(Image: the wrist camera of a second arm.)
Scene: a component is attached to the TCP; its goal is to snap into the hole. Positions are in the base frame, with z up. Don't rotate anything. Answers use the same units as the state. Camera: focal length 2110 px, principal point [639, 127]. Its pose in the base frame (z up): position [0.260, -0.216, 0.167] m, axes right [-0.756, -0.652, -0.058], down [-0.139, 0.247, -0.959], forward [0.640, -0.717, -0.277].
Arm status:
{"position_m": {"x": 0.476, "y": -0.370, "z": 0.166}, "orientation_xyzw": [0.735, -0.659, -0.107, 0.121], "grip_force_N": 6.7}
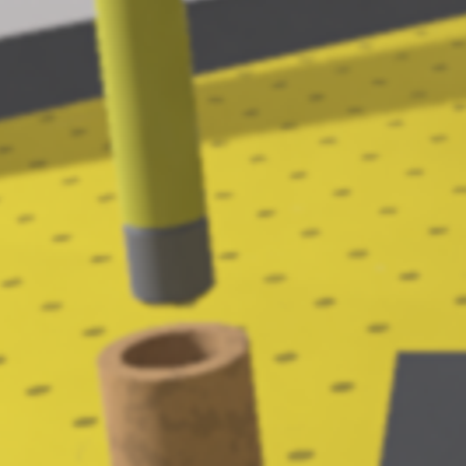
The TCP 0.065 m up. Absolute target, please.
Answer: {"x": 0.476, "y": -0.370, "z": 0.231}
